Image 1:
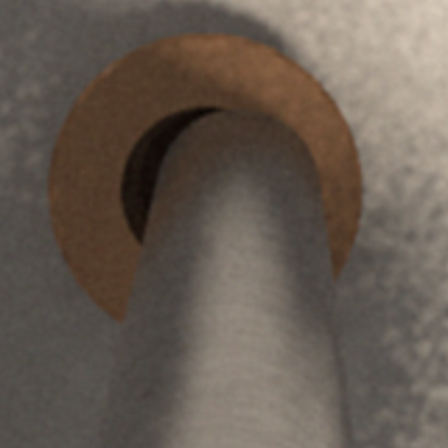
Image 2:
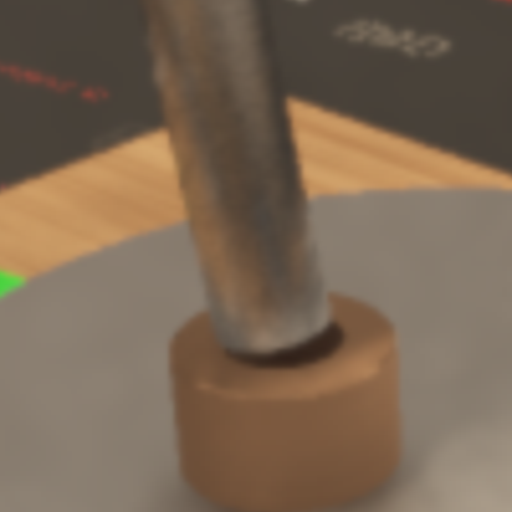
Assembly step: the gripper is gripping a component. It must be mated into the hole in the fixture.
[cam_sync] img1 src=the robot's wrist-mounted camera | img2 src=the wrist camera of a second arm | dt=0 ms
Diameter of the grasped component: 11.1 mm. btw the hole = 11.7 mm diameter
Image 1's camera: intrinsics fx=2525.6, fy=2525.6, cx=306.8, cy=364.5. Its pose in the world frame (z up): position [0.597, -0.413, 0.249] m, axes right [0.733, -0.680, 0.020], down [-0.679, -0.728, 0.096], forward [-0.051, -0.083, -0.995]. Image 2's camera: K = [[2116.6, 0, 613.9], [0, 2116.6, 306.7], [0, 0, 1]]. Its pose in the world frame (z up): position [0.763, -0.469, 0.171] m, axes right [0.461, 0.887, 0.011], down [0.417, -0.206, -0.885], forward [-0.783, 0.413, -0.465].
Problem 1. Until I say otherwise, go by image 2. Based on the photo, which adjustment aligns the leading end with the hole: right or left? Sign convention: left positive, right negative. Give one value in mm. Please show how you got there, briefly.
Leading end at (273, 324), hole at (283, 339)
Gap along the axis ≈ 2.9 mm
Pushed straight in, it lands at (275, 351)
Its miss has a component of 9.0 px left
Scale that way ≈ 10.61 px/mm
Offset = 9.0 / 10.61 = 0.8 mm
=> -0.8
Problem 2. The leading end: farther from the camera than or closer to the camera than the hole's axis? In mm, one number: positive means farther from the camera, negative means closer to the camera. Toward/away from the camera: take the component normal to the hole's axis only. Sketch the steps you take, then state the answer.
Leading end at (273, 324), hole at (283, 339)
Gap along the axis ≈ 2.9 mm
Pushed straight in, it lands at (275, 351)
Its miss has a component of 11.0 px closer to the camera
Scale that way ≈ 5.0 px/mm
Offset = 11.0 / 5.0 = 2.2 mm
=> -2.2
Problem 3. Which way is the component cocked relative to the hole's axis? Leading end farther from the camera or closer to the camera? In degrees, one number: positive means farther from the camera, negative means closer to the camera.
-4
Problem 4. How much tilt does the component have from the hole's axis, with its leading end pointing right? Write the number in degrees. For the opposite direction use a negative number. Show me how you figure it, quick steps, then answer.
Leading end at (273, 324)
20 mm back along its center line: (229, 126)
If it were straight, that would be at (259, 128)
The difference has a component of 29.1 px left
At about 11.26 px/mm, that's 29.1 / 11.26 = 2.6 mm
Its back end leans asin(2.6 / 20) = 7° that way, so its leading end points right
=> 7
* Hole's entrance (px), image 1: (205, 191)
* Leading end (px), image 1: (239, 190)
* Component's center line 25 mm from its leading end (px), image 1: (235, 263)
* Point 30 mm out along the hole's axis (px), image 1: (194, 206)
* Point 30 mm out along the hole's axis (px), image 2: (262, 44)
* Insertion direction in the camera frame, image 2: [-0.01, 0.89, 0.46]
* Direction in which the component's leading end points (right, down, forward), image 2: [0.13, 0.90, 0.43]
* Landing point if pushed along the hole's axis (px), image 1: (239, 189)
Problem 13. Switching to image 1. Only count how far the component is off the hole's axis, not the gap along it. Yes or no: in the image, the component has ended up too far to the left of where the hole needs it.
No
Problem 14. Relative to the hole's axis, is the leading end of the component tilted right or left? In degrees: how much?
0°
